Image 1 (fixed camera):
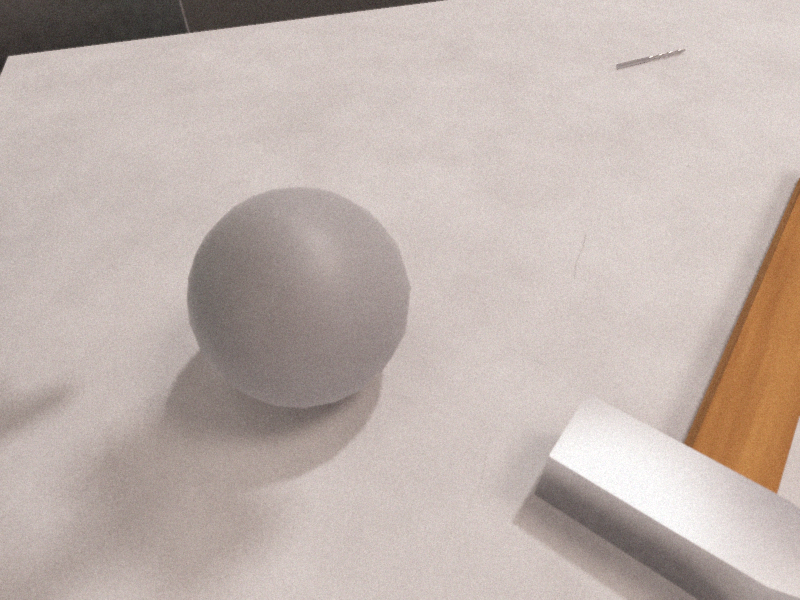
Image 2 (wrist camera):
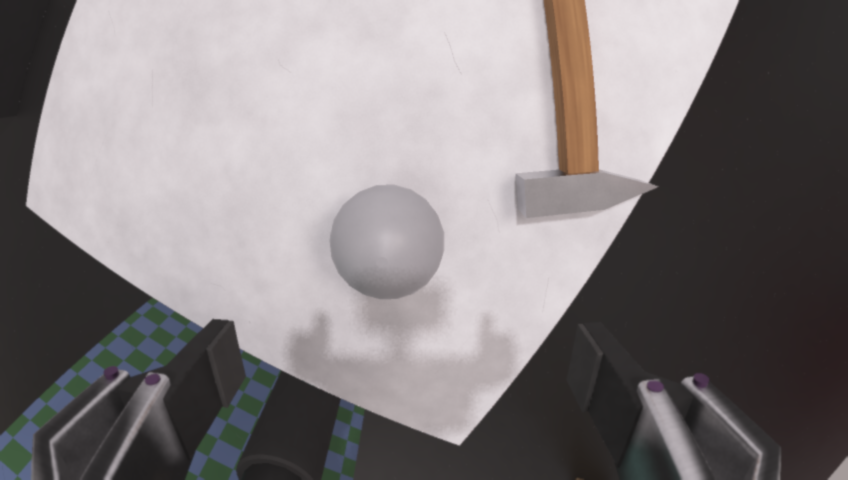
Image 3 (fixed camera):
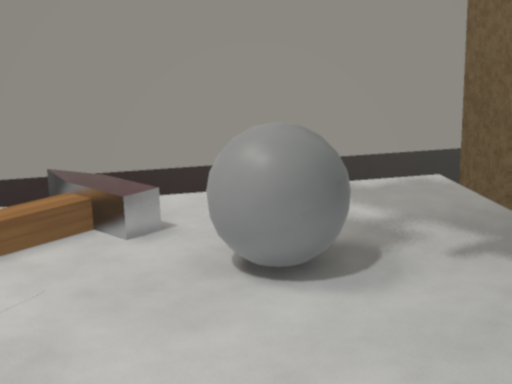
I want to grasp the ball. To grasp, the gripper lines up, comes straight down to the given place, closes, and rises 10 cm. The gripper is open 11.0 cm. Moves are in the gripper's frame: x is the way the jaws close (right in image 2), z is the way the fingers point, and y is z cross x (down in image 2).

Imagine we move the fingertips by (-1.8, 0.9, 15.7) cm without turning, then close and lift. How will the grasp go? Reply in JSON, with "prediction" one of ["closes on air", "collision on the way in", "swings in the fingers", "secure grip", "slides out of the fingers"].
{"prediction": "secure grip"}
